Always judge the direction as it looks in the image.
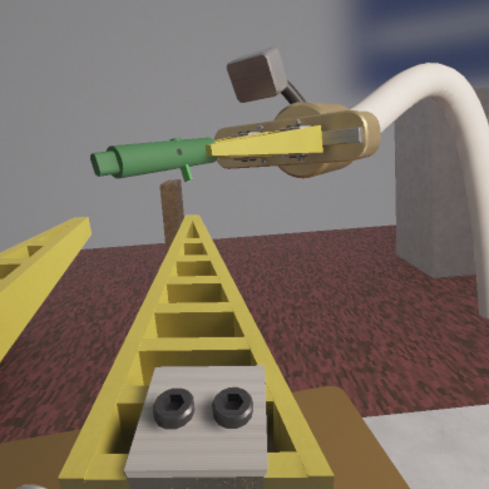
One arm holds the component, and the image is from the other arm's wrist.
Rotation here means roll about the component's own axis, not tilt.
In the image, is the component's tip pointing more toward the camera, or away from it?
Toward
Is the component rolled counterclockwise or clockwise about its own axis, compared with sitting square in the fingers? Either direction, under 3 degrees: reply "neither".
Counterclockwise
